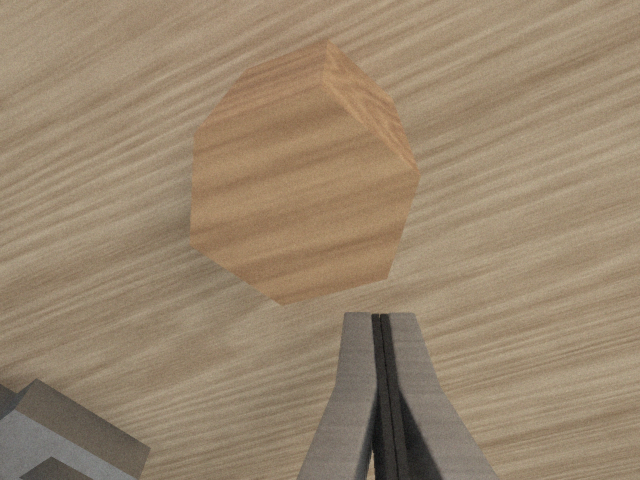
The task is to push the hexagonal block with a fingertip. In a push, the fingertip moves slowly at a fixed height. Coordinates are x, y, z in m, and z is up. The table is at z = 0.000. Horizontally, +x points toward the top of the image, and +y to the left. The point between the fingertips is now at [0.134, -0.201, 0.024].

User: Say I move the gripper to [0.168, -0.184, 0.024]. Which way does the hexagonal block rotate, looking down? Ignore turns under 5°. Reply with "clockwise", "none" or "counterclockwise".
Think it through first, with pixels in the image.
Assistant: The push goes from [377, 346] to [304, 223].
In the image, it goes mostly up.
The center of mass is at [306, 160]. Projected to the push's height, it's at [306, 165].
The push's line passes left of the center of mass.
Pushing up, left of the center of mass, turns it clockwise.
Answer: clockwise

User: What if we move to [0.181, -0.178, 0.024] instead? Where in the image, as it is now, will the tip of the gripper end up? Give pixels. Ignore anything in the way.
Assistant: [269, 164]

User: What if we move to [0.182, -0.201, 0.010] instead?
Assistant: [387, 132]
